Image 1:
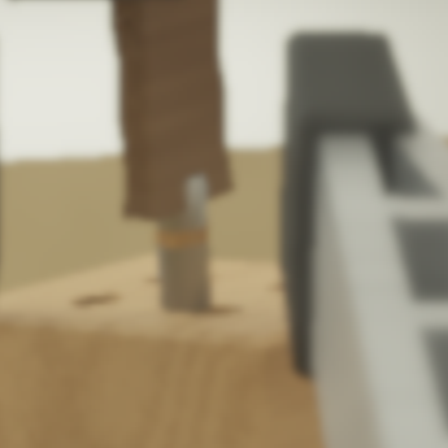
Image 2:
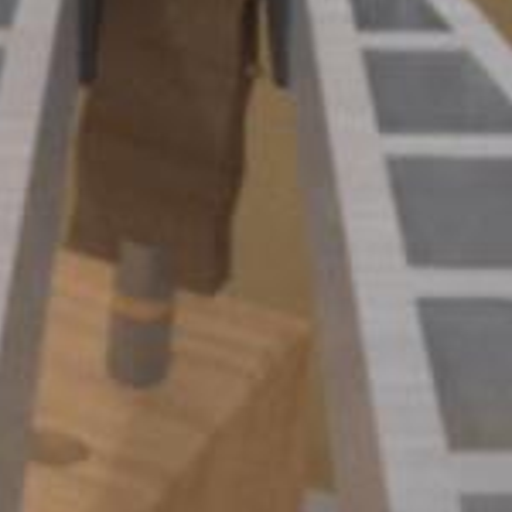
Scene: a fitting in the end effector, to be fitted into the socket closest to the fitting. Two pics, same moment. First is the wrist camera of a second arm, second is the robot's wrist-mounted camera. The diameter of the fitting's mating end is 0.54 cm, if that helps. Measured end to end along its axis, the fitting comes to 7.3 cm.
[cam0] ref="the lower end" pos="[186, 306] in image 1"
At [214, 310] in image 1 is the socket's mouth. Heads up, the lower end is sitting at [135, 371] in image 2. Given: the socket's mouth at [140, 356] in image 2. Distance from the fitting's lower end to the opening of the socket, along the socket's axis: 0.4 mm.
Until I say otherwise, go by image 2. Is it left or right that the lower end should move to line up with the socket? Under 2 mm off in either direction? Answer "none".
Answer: none

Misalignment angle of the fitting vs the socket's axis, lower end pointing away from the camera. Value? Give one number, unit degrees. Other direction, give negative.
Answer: 0.5

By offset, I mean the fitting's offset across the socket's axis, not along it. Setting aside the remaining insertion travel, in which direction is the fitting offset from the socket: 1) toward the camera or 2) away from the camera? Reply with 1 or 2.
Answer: 1

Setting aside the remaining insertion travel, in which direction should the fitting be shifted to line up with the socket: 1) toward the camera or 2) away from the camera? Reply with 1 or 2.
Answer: 2

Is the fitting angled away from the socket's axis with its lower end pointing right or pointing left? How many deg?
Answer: 5.6 degrees left

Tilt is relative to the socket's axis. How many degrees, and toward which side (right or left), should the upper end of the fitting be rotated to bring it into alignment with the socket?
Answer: 5.6° to the left

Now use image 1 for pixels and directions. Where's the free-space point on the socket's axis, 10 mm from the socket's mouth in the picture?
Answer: [210, 210]

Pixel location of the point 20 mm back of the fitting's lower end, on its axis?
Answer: [173, 109]

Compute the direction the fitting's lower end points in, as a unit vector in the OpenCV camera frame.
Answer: [0.07, 0.98, 0.18]

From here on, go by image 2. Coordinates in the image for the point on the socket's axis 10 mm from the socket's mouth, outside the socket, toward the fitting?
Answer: [140, 253]

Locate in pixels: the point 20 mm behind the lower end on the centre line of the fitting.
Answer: [159, 159]

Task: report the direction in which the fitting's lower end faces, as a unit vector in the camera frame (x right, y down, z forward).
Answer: [-0.10, 0.95, 0.31]

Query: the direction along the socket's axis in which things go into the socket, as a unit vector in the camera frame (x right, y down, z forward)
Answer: [-0.01, 0.95, 0.31]

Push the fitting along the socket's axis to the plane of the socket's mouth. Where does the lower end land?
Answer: [135, 375]

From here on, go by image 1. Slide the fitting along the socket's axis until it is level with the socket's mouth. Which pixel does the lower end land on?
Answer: [186, 310]

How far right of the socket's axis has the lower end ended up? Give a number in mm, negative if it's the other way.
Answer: -2.8

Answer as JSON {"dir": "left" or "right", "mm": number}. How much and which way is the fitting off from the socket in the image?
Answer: {"dir": "left", "mm": 2.8}
